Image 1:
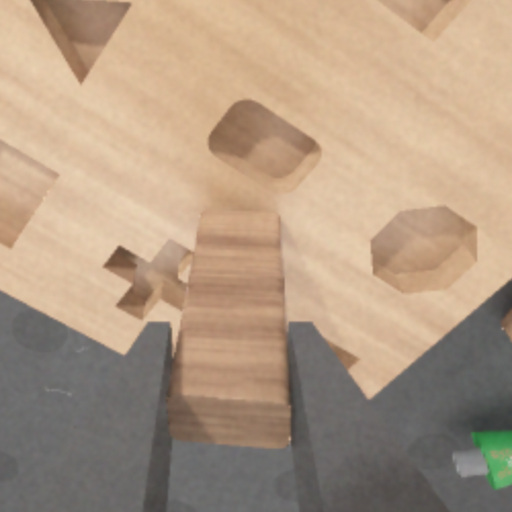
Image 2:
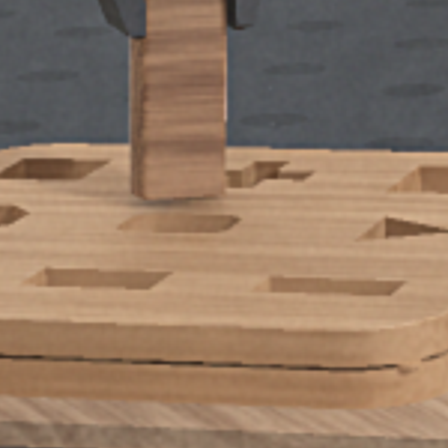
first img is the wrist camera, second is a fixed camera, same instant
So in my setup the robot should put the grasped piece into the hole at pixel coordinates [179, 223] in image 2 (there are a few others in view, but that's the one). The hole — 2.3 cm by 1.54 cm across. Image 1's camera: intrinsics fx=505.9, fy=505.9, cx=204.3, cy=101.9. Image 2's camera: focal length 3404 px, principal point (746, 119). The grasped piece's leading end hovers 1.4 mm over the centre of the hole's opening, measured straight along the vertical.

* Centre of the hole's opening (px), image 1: (264, 148)
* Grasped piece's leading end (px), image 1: (240, 229)
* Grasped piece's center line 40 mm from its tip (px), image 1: (229, 393)
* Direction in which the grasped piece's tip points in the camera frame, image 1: [0.10, -0.40, 0.91]
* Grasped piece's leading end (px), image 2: (178, 193)
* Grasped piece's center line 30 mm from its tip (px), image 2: (178, 48)
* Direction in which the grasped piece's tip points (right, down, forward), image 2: [-0.03, 0.99, 0.15]
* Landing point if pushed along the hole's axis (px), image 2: (178, 200)
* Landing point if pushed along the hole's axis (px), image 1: (240, 226)

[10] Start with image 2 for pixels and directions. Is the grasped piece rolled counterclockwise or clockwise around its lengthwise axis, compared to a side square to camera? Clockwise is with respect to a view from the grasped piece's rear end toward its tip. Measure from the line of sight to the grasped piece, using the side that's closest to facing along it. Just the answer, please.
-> Counterclockwise

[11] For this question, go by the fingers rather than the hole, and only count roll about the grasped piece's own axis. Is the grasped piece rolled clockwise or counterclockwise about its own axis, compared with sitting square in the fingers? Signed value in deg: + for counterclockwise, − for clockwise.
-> 0

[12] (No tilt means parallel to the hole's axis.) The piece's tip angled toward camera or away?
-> toward

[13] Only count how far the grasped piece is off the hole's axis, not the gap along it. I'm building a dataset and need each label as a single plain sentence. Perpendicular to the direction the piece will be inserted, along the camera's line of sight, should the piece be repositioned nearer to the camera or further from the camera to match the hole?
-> It should be repositioned nearer to the camera.

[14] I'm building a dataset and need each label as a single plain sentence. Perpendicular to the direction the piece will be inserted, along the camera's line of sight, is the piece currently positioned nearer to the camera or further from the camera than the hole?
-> It is positioned further from the camera.

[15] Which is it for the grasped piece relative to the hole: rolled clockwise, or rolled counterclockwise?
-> Counterclockwise

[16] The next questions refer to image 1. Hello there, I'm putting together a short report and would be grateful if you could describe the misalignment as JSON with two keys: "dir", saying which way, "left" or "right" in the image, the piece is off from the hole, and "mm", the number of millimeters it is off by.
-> {"dir": "left", "mm": 6.9}
